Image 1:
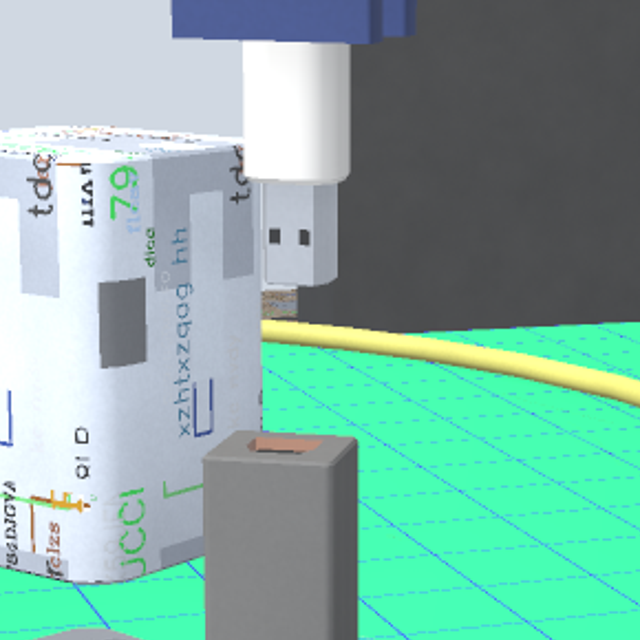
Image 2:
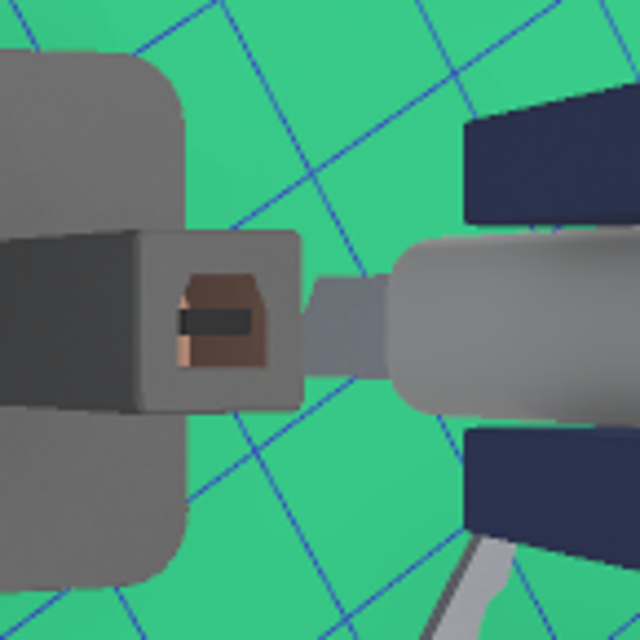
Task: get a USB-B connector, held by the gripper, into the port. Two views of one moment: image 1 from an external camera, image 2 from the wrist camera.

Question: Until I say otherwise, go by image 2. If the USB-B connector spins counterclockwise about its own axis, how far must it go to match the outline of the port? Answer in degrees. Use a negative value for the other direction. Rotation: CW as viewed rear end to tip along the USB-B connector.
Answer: 1
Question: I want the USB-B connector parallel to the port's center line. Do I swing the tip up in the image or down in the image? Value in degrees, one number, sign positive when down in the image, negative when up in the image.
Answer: 0
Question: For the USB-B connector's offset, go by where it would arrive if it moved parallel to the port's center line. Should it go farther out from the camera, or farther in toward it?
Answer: Farther out from the camera, 1.9 mm.
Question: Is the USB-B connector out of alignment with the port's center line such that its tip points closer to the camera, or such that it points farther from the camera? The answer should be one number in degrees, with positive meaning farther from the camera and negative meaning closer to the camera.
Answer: 0
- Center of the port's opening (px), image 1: [282, 445]
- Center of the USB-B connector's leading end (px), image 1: [297, 281]
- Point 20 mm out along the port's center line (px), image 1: [281, 280]
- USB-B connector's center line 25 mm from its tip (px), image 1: [297, 66]
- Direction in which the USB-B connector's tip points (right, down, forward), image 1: [-0.02, 0.97, 0.26]
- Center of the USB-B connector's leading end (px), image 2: [346, 326]
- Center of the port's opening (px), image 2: [222, 321]
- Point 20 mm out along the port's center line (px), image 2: [369, 320]
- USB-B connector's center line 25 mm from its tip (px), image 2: [580, 326]
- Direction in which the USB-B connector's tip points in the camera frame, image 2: [-0.33, 0.00, 0.94]
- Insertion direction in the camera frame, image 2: [-0.33, 0.00, 0.94]
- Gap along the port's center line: 20.0 mm
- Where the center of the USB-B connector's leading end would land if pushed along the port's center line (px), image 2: [202, 326]
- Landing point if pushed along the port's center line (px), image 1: [298, 445]
